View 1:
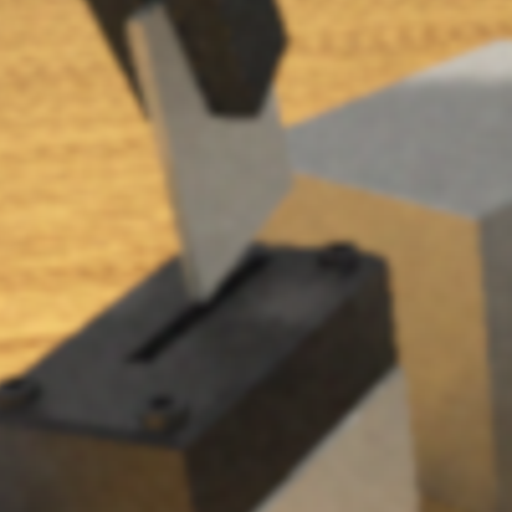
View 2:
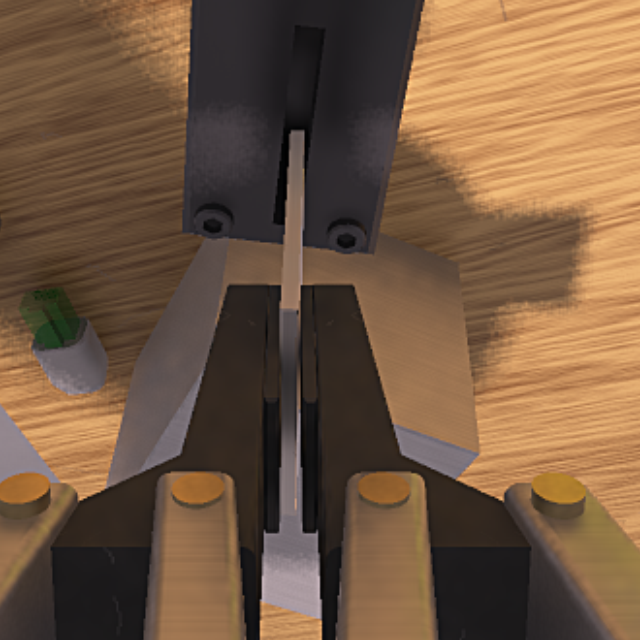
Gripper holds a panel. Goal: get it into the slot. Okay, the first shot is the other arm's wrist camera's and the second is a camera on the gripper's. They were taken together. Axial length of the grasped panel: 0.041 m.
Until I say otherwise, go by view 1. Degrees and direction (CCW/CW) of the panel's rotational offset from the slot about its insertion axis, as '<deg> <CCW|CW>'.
5.5 CCW

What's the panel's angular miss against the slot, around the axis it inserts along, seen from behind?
5.5 degrees counterclockwise
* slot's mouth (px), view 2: (297, 133)
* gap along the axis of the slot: 3.1 mm
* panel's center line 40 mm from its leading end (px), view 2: (288, 414)

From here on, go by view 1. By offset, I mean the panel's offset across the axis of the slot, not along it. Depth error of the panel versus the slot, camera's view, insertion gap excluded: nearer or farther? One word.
farther

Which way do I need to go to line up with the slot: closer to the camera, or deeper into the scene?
Closer to the camera.
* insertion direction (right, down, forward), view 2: [0.06, -0.56, 0.82]
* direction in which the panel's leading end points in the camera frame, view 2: [0.03, -0.48, 0.87]

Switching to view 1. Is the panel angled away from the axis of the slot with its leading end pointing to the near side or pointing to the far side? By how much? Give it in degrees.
far side, 4.0°

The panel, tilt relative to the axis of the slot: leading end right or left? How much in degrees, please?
right, 3.8°

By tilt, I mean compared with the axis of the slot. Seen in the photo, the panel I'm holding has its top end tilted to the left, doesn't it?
Yes
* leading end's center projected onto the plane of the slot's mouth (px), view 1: (248, 260)
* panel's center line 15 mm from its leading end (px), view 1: (225, 147)
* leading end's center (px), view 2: (296, 225)
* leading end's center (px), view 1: (245, 241)
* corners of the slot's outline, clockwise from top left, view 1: (120, 361), (254, 252), (280, 255), (149, 365)
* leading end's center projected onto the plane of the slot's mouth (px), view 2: (297, 213)
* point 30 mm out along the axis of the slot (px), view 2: (285, 269)
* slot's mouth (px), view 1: (204, 305)
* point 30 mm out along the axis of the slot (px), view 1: (173, 100)
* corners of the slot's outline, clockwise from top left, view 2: (295, 25), (325, 28), (299, 227), (272, 224)

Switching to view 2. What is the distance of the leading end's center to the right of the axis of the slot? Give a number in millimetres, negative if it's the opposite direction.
1.1
